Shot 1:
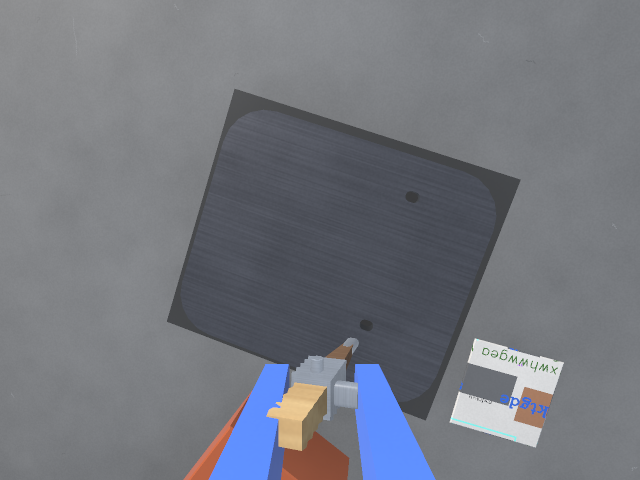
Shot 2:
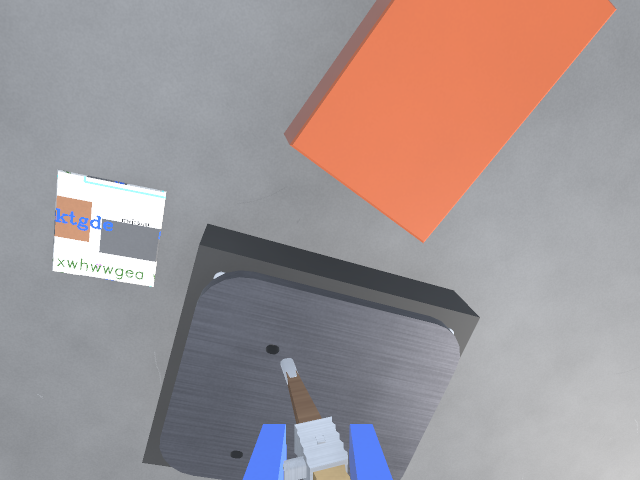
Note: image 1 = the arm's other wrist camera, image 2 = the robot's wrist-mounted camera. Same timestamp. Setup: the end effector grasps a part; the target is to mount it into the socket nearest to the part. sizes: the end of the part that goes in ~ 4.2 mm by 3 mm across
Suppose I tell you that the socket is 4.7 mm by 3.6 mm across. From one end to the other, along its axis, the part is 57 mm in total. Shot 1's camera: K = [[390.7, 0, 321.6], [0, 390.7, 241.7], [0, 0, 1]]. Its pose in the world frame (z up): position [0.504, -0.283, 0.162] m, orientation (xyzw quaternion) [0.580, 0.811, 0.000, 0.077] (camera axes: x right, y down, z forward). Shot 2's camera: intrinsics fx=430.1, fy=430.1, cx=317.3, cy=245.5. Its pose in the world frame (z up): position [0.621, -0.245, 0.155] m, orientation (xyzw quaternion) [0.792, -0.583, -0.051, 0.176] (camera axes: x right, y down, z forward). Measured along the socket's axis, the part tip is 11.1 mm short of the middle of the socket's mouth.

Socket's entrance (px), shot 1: [366, 325]
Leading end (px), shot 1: [352, 342]
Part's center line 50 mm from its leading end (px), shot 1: [298, 413]
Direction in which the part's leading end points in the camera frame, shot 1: [0.29, -0.03, 0.96]
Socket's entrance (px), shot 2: [272, 349]
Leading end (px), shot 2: [286, 362]
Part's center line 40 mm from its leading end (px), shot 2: [325, 468]
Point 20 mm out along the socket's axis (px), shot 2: [274, 387]
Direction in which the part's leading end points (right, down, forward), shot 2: [-0.29, -0.37, 0.88]
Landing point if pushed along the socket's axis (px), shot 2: [284, 342]
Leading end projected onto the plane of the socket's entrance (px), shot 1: [354, 331]

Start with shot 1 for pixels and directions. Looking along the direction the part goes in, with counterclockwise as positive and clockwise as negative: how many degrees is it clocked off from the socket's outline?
18°

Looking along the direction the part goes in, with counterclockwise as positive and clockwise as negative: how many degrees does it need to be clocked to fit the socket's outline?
-18°

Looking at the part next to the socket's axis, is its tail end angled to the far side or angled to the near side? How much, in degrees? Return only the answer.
Near side, 2°

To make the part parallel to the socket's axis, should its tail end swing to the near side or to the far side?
Far side

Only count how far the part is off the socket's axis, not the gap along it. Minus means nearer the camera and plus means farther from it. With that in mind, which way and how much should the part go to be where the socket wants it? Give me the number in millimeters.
-2.7 mm

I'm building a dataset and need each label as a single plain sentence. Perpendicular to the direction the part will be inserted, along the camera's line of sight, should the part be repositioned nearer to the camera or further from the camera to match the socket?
It should be repositioned nearer to the camera.

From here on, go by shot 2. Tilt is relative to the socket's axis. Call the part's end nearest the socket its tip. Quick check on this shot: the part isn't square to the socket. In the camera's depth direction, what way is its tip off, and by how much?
Toward the camera, 3°

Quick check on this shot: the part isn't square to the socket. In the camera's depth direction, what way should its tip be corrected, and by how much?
Away from the camera, 3°

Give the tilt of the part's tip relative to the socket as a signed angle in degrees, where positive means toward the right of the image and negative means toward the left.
-9°

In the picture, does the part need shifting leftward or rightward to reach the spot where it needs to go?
It needs shifting leftward.

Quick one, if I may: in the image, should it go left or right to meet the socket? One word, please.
left
